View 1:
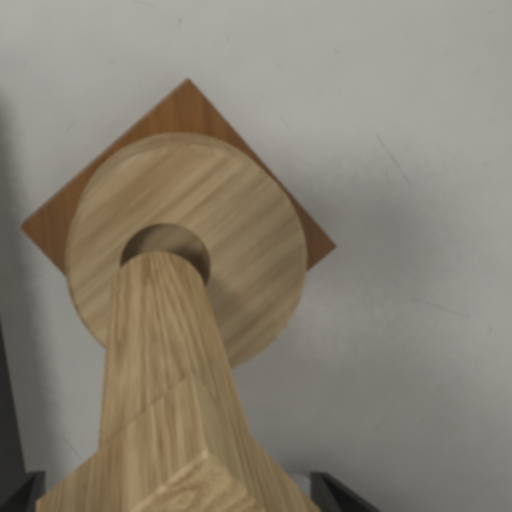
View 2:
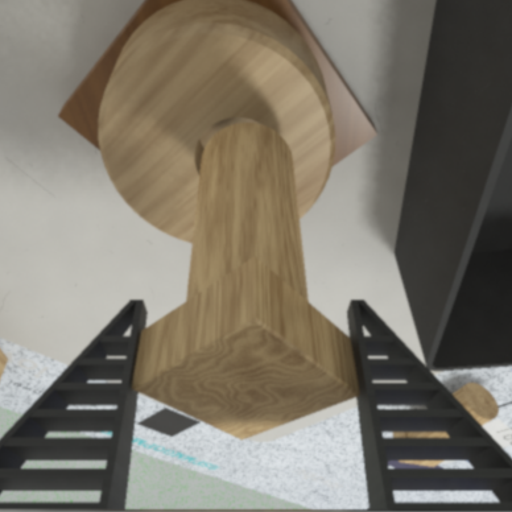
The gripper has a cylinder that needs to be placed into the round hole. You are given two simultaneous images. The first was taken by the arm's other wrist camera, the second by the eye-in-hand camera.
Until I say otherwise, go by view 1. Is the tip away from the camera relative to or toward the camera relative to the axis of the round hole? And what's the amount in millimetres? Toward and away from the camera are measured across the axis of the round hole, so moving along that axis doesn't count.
away, 4 mm
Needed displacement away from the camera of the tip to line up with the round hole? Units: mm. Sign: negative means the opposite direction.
-4
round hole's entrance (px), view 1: (165, 267)
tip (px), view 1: (157, 298)
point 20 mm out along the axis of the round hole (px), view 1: (170, 298)
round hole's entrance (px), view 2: (238, 160)
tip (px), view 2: (247, 168)
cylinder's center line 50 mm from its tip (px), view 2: (247, 278)
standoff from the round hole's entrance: 11 mm
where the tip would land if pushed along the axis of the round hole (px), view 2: (247, 148)
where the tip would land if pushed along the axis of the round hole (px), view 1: (155, 280)
